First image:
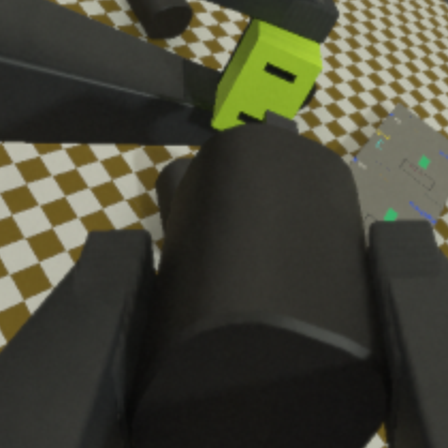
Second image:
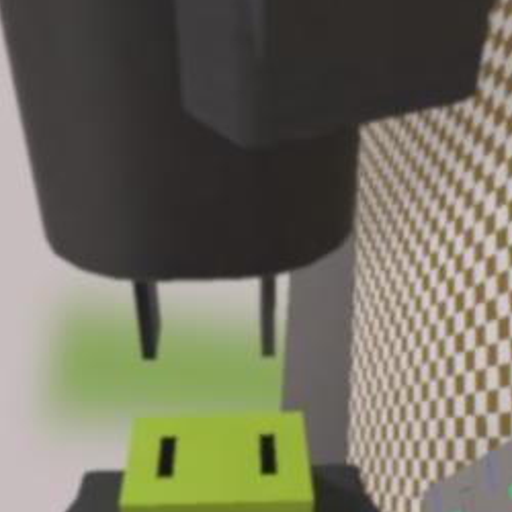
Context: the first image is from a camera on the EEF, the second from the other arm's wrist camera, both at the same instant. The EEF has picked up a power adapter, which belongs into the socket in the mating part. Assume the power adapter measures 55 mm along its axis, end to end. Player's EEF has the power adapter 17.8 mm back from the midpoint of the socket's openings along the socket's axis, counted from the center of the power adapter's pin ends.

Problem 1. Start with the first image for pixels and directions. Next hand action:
It's lined up and straight, so slide it straight in.

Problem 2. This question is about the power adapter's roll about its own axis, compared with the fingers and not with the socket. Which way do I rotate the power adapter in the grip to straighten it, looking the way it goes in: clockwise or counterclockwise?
counterclockwise

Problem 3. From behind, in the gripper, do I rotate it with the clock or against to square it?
against
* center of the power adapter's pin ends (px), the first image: x=264, y=144
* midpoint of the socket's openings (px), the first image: x=266, y=97
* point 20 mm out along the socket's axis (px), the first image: x=265, y=152
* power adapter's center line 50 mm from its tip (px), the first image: x=259, y=380
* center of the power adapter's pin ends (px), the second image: x=209, y=343
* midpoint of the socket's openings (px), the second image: x=217, y=455
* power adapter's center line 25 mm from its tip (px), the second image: x=197, y=123
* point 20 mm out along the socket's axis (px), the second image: x=210, y=326
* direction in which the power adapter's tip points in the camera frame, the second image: [0.02, 0.84, 0.54]
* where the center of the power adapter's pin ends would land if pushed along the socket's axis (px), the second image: x=216, y=456
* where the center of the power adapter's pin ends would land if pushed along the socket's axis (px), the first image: x=265, y=96

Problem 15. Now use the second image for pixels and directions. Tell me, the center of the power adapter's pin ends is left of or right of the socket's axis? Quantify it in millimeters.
left, 0.1 mm
